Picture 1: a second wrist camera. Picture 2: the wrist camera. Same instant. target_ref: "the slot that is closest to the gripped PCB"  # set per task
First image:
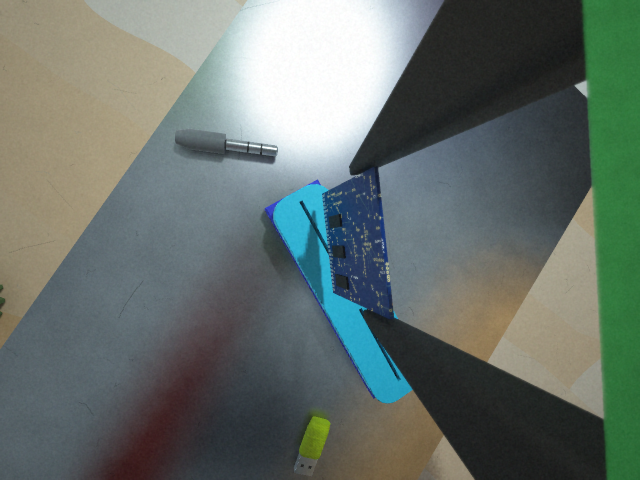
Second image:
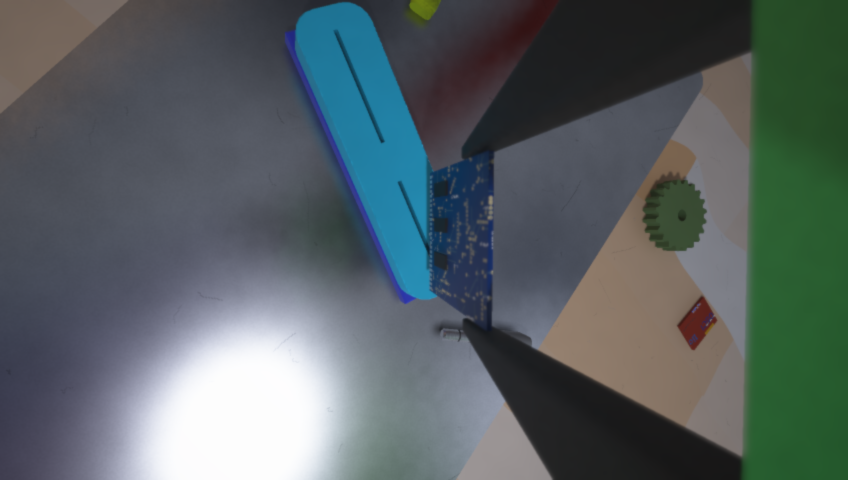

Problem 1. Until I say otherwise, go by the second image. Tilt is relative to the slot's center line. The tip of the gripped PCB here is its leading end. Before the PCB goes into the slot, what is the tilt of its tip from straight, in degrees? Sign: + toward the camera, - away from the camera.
-5°
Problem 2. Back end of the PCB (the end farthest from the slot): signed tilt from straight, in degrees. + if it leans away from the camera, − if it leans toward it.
-5°
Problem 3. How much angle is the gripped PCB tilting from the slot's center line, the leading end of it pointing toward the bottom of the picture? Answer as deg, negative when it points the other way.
-3
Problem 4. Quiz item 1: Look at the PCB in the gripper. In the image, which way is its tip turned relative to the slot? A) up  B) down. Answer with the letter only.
A
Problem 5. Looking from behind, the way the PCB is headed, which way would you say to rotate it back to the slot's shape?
Counterclockwise.
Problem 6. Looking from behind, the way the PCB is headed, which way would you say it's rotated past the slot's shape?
Clockwise.
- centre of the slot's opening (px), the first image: [323, 242]
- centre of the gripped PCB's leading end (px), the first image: [328, 243]
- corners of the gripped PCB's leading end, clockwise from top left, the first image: [321, 195], [324, 194], [335, 291], [332, 291]
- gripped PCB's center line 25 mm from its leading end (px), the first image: [346, 243]
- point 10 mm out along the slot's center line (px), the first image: [327, 243]
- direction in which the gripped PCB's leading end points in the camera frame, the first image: [-0.29, 0.00, 0.96]
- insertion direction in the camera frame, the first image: [-0.20, -0.06, 0.98]
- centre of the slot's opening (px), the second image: [420, 232]
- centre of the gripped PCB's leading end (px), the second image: [431, 232]
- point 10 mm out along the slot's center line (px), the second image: [428, 232]
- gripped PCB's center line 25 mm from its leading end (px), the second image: [449, 235]
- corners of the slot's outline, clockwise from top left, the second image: [397, 182], [401, 180], [443, 279], [439, 281]
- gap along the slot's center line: 14 mm
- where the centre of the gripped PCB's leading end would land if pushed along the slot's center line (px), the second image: [420, 232]
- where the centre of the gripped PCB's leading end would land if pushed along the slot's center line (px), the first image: [323, 241]
